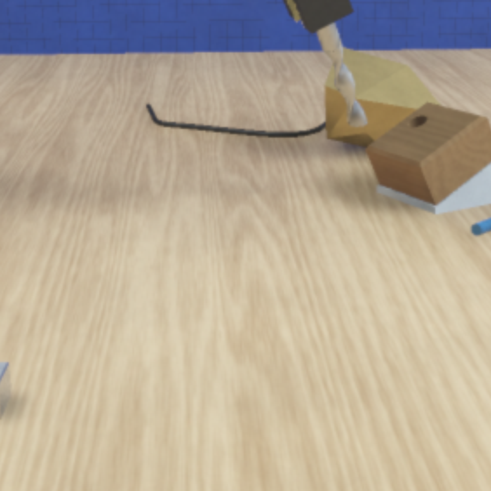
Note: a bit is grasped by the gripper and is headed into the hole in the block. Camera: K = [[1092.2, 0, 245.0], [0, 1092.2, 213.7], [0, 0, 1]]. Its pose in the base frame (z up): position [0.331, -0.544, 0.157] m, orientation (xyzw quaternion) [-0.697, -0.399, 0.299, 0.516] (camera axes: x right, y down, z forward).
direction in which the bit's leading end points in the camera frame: [0.32, 0.67, 0.67]
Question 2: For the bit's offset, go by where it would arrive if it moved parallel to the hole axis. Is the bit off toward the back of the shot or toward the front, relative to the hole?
Toward the front
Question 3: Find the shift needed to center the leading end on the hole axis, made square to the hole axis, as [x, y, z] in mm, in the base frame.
[8.4, 24.9, 12.6]
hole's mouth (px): [417, 121]
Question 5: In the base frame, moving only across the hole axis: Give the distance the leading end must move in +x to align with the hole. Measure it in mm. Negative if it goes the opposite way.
8.4
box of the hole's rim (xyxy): [407, 115, 427, 127]
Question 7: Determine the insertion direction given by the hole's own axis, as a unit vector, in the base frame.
[0.00, 0.45, -0.89]
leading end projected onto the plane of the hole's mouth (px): [368, 147]
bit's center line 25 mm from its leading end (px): [345, 87]
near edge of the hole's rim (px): [419, 126]
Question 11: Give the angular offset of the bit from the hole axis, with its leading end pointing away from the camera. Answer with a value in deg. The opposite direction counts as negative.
14
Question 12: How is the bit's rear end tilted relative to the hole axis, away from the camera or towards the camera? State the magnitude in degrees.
14° towards
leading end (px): [358, 123]
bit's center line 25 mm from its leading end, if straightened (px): [340, 82]
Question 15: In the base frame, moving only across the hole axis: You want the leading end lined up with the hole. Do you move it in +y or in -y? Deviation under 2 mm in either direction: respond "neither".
+y
